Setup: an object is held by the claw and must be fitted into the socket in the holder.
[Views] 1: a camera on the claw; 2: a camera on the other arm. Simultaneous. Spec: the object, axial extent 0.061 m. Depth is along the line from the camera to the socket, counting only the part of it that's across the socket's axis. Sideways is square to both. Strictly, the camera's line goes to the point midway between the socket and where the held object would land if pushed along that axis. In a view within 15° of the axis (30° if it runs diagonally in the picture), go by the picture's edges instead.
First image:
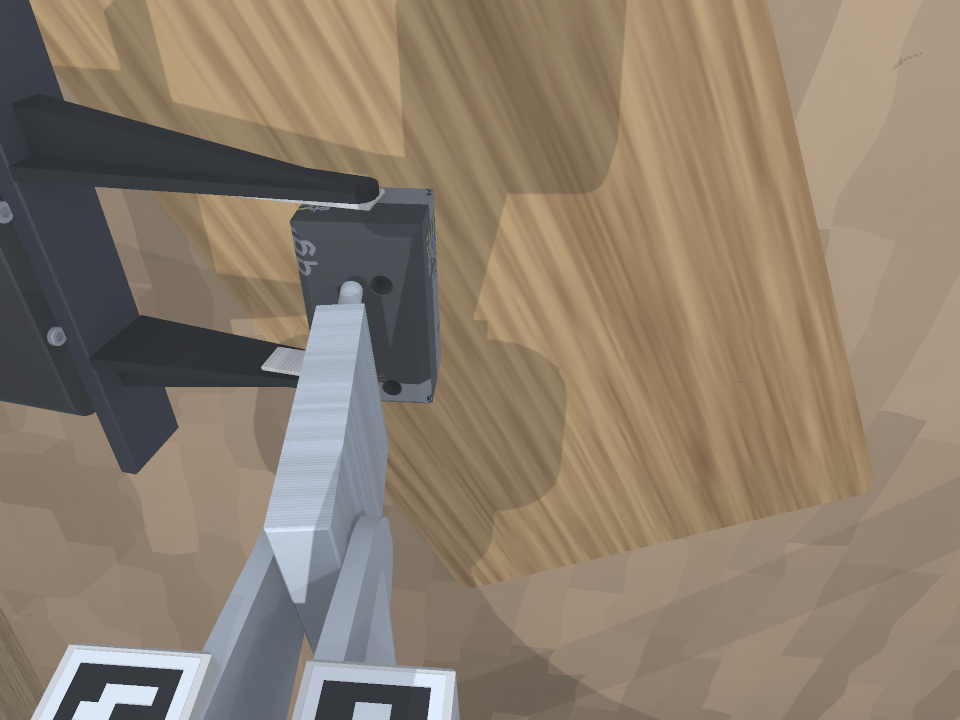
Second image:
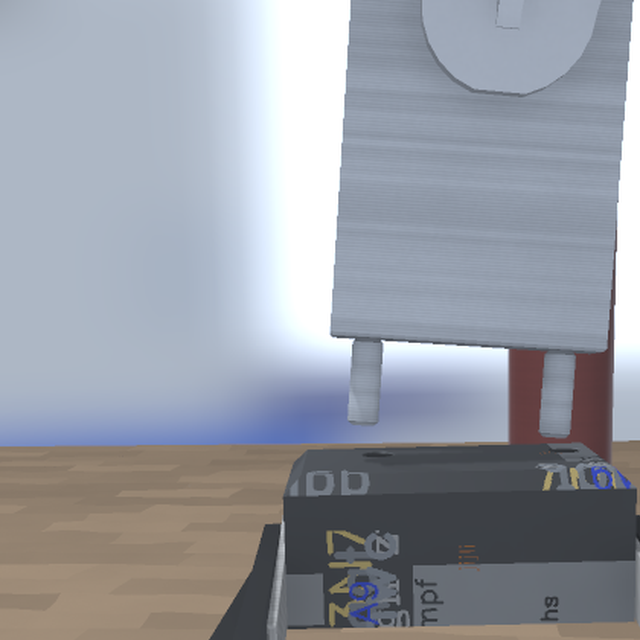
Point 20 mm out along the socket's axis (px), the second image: (469, 313)

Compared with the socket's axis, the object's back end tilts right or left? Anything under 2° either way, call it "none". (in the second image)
Right
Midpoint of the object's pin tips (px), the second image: (458, 431)
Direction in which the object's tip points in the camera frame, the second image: [-0.06, 1.00, 0.06]
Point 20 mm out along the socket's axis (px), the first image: (368, 398)
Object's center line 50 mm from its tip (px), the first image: (331, 542)

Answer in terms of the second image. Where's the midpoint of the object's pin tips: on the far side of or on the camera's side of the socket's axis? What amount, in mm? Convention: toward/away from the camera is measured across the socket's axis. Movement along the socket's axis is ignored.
Camera's side, 4.7 mm

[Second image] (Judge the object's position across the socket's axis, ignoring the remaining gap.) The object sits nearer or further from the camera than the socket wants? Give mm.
Nearer, 4.7 mm.

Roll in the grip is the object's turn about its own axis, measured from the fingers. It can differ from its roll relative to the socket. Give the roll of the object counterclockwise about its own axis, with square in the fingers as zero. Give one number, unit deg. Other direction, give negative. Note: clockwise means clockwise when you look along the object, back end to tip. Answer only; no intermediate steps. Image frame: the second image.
1
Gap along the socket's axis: 3.8 mm

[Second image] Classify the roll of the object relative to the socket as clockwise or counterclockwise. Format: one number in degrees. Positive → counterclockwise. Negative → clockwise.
1
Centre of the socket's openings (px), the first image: (386, 339)
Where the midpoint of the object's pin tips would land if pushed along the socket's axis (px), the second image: (458, 457)
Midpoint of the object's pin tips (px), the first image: (361, 340)
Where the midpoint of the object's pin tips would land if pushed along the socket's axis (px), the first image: (365, 330)

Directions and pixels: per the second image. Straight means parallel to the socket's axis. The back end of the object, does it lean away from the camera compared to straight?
Yes

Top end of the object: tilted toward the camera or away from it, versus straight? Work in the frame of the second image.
Away
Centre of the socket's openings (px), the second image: (471, 452)
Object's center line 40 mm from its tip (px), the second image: (478, 144)
